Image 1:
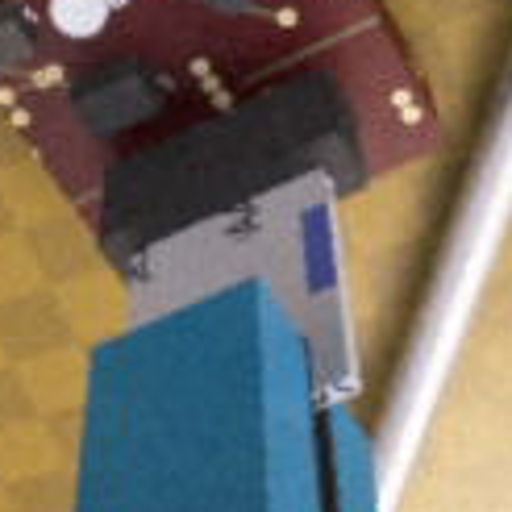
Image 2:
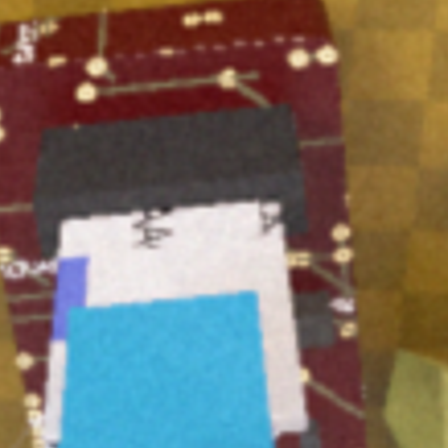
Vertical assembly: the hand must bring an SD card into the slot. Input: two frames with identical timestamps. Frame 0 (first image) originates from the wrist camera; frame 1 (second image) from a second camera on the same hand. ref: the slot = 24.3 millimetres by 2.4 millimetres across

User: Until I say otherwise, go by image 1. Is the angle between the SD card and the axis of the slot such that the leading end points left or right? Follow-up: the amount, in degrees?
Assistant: 0°

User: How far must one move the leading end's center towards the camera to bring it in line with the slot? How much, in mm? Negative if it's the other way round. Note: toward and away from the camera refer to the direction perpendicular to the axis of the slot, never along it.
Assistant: 0.0

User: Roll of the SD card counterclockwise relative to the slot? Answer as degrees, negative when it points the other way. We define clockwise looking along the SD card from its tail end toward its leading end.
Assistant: 0
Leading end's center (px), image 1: [230, 216]
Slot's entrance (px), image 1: [230, 215]
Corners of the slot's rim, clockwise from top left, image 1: [130, 251], [323, 162], [333, 178], [140, 266]
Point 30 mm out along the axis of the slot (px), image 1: [235, 417]
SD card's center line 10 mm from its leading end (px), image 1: [232, 275]
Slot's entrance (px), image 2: [170, 216]
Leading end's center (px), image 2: [170, 217]
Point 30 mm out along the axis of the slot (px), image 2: [174, 417]
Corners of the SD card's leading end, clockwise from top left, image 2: [63, 220], [277, 199], [278, 214], [65, 235]
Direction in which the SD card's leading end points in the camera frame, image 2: [-0.01, -0.40, 0.92]
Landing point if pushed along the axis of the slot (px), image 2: [170, 216]
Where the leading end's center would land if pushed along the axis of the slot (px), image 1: [230, 215]
